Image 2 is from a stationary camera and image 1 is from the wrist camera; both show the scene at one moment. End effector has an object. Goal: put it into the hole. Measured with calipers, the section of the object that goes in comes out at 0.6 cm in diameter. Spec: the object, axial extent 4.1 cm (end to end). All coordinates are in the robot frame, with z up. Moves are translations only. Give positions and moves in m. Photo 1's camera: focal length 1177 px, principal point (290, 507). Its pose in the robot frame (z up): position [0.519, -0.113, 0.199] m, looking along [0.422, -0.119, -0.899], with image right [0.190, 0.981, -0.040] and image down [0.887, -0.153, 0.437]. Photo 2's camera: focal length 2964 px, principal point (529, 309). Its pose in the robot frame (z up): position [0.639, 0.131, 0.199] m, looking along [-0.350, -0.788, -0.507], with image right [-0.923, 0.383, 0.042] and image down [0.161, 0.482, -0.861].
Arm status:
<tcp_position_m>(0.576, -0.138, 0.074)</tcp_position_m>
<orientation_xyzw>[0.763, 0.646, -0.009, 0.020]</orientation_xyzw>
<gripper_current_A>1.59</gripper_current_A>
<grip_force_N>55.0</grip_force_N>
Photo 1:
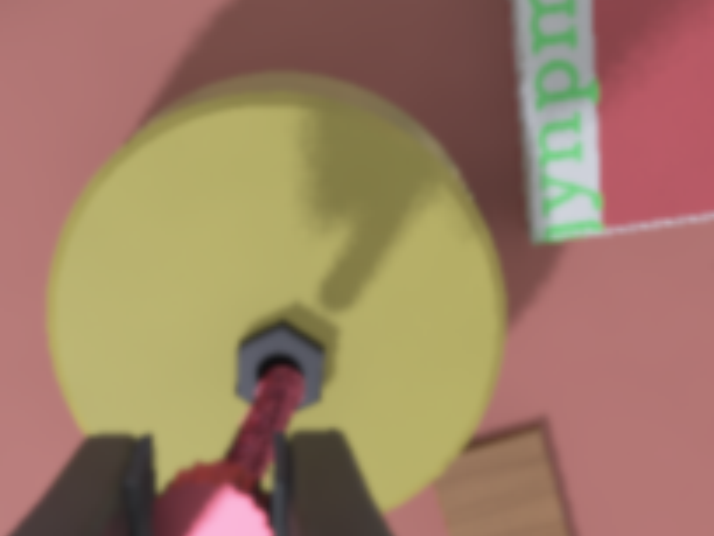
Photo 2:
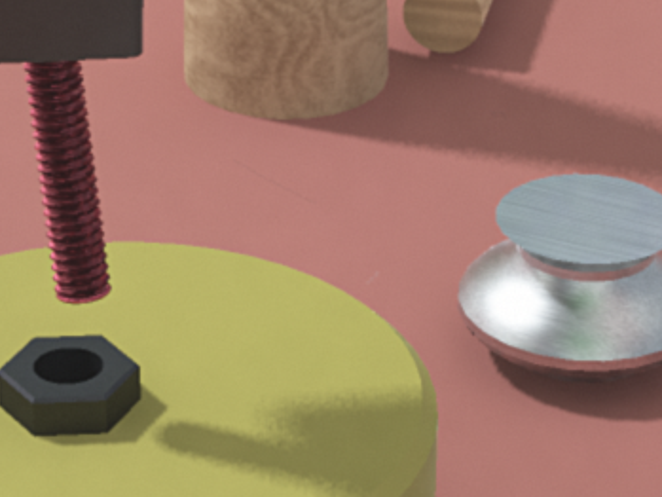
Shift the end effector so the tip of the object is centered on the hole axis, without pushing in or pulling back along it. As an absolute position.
(0.578, -0.140, 0.074)
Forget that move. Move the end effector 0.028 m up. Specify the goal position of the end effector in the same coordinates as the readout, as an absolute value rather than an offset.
(0.576, -0.138, 0.102)
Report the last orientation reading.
[0.763, 0.646, -0.009, 0.020]
